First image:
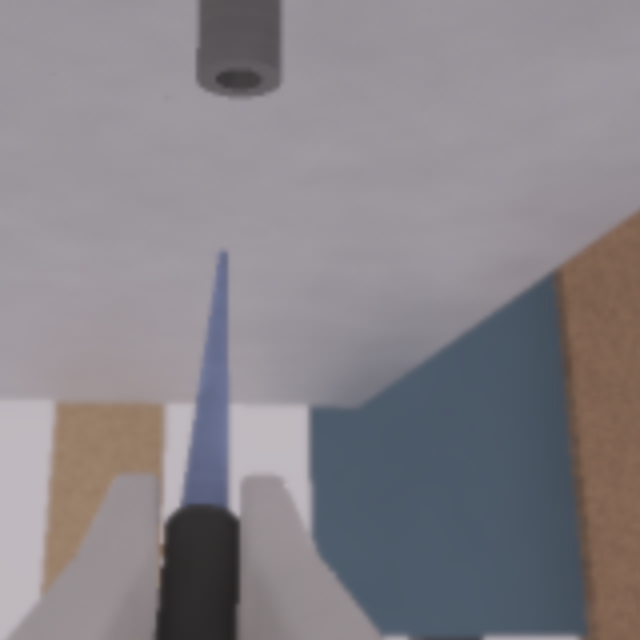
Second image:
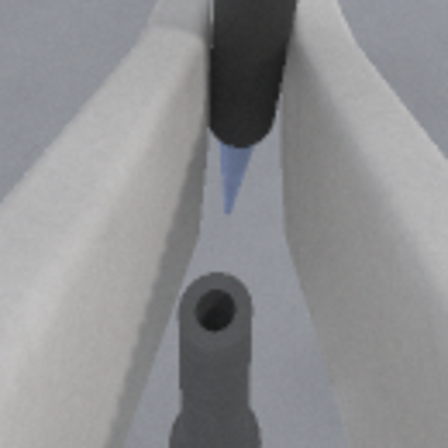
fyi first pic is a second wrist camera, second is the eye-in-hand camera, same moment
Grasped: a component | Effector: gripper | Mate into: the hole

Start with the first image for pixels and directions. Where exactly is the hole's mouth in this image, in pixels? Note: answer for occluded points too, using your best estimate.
(239, 79)
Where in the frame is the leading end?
(223, 252)
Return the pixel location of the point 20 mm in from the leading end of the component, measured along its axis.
(212, 398)
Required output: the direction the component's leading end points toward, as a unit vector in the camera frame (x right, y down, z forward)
[0.04, -0.81, 0.59]
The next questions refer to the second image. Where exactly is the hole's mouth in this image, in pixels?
(215, 310)
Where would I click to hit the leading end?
(227, 210)
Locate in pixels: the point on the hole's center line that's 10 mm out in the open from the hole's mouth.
(215, 273)
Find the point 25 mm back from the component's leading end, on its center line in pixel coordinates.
(236, 142)
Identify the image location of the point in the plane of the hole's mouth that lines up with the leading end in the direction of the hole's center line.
(226, 304)
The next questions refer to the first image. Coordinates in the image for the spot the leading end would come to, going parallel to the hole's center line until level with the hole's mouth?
(226, 81)
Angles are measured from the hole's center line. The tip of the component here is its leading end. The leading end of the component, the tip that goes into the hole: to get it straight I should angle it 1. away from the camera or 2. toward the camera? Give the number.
2
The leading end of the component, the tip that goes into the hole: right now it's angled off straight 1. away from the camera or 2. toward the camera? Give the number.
1
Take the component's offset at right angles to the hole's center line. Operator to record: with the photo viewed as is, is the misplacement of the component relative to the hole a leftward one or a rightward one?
Leftward
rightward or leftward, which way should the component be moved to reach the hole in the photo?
rightward
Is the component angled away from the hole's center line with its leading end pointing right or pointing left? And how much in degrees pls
2° right
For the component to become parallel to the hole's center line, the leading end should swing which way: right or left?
Left
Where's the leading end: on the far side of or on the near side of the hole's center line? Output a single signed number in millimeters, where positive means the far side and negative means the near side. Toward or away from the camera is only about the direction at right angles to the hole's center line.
+0.8
